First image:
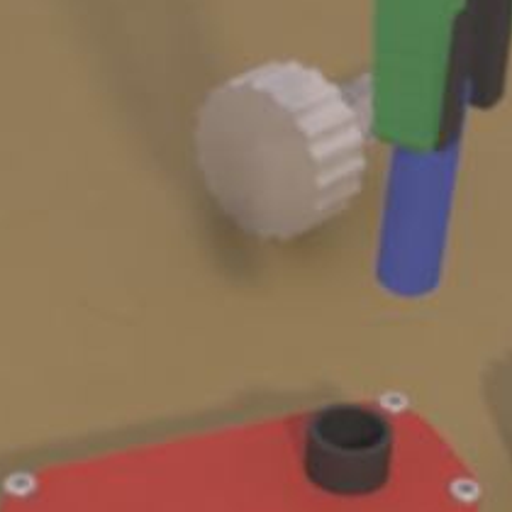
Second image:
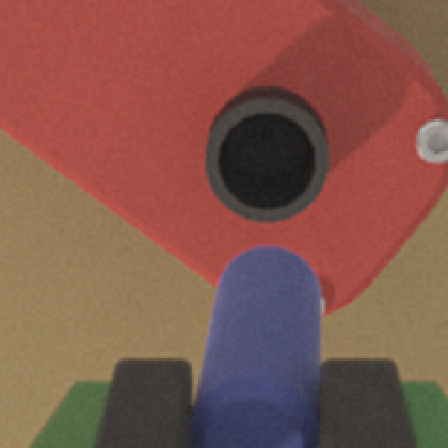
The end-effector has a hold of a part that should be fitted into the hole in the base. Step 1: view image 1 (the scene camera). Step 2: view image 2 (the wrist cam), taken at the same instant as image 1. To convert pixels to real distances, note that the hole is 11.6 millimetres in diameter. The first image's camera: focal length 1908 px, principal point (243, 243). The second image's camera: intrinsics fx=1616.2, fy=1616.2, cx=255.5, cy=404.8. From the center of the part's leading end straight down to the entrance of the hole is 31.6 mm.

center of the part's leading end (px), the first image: (406, 283)
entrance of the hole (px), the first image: (351, 429)
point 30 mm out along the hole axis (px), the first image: (367, 280)
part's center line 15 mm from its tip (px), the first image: (418, 203)
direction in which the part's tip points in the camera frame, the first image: [-0.07, 0.83, 0.55]
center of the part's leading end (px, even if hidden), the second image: (269, 291)
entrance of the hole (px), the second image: (267, 161)
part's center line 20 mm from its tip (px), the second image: (262, 362)
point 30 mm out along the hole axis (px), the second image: (263, 224)
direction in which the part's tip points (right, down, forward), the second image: [0.04, -0.38, 0.93]
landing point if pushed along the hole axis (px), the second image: (271, 216)
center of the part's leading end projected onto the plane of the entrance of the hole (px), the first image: (387, 440)

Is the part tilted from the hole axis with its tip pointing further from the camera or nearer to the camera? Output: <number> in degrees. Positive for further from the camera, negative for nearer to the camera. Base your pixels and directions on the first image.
2

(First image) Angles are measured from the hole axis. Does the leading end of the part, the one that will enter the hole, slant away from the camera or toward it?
away

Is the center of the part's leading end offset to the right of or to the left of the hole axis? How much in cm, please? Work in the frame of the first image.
0.6 cm right

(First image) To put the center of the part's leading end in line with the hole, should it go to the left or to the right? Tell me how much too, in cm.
0.6 cm left

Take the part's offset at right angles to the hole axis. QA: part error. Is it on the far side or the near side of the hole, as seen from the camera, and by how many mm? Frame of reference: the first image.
Near side, 2 mm

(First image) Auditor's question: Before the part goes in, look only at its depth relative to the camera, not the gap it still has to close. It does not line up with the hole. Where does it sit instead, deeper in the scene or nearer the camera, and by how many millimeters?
Nearer the camera, 2 mm

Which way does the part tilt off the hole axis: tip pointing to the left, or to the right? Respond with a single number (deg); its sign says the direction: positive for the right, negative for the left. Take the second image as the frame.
1

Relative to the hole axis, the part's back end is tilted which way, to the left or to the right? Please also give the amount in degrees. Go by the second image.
1° left
